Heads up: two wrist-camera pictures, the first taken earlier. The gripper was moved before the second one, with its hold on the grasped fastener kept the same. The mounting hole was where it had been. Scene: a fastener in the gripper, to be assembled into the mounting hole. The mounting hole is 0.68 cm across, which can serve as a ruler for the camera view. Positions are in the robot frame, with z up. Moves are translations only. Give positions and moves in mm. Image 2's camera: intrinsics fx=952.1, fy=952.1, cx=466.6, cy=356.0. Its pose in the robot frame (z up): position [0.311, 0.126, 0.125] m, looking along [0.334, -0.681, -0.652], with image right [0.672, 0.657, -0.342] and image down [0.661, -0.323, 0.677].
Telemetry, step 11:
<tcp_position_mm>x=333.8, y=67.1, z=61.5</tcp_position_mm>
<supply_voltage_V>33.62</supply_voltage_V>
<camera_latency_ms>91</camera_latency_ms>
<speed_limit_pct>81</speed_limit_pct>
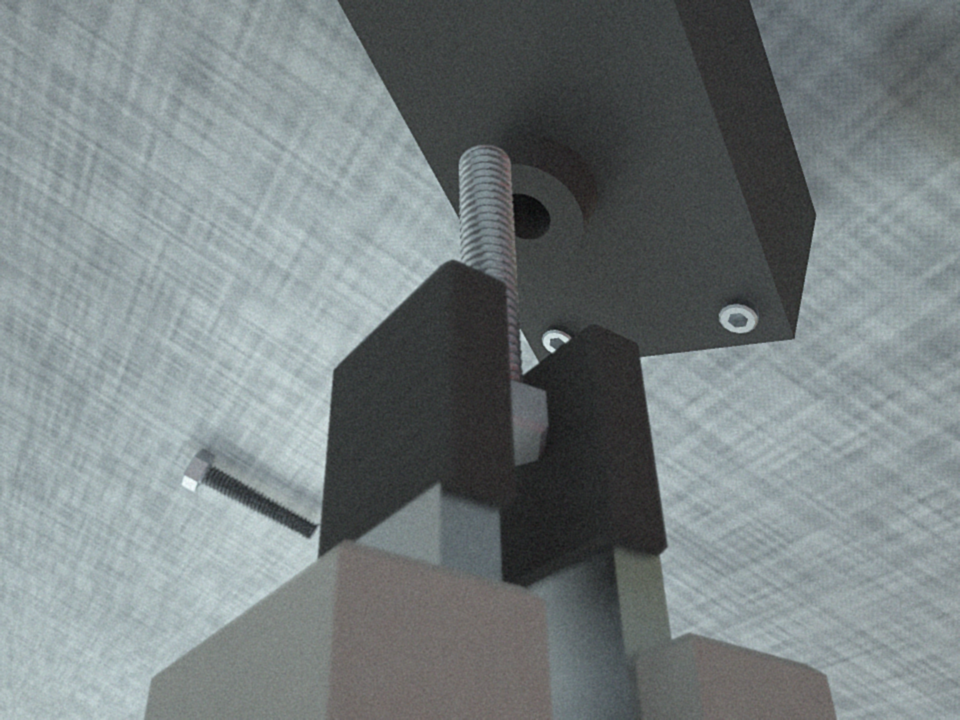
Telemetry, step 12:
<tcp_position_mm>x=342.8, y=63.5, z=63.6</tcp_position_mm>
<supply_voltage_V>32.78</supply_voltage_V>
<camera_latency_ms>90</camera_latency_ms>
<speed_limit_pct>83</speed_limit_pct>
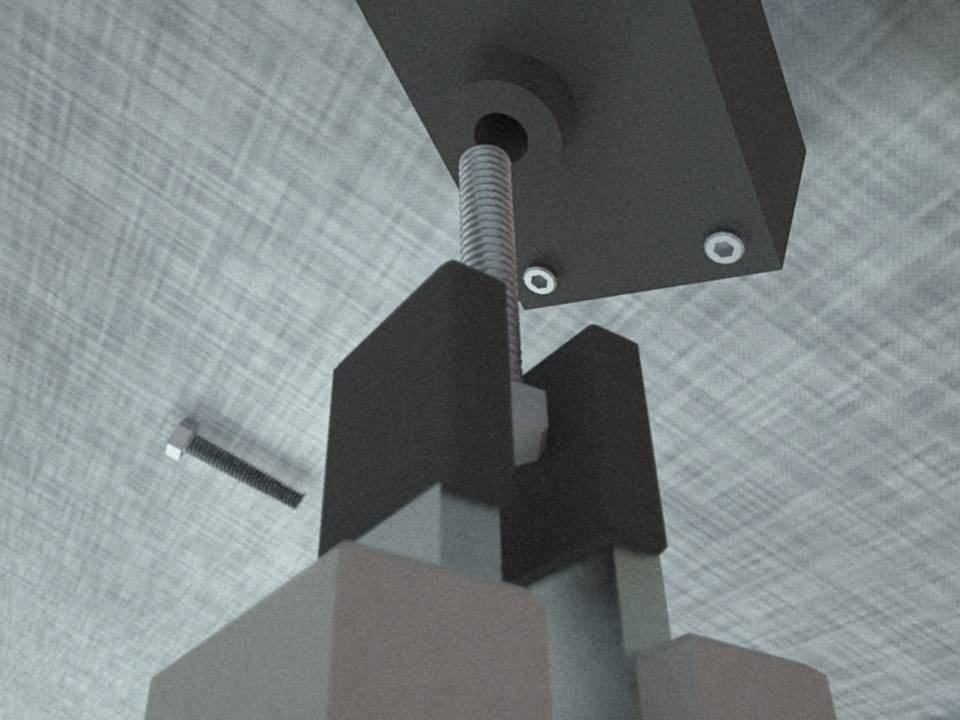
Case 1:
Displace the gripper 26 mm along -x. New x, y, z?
x=316.8, y=63.5, z=63.6
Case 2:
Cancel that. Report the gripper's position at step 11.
x=333.8, y=67.1, z=61.5
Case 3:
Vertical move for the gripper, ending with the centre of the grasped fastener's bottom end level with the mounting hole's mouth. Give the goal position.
x=342.8, y=63.5, z=58.3
